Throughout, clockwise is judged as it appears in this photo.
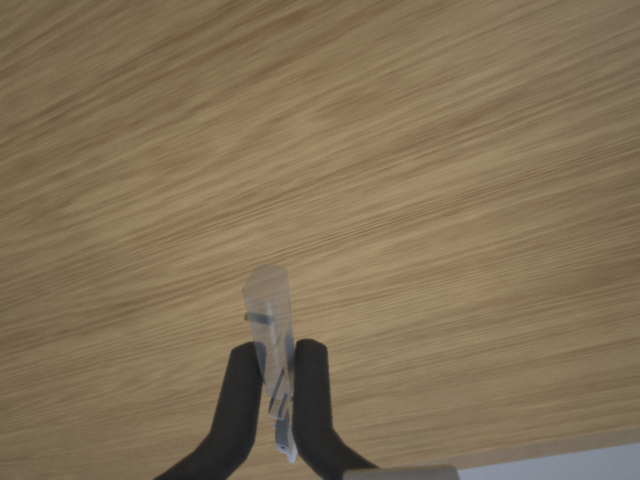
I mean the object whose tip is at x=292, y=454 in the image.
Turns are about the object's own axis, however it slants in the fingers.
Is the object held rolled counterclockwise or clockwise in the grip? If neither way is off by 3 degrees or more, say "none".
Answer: Clockwise

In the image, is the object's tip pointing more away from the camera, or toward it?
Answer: Away

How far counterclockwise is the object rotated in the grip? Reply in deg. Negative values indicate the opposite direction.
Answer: -16
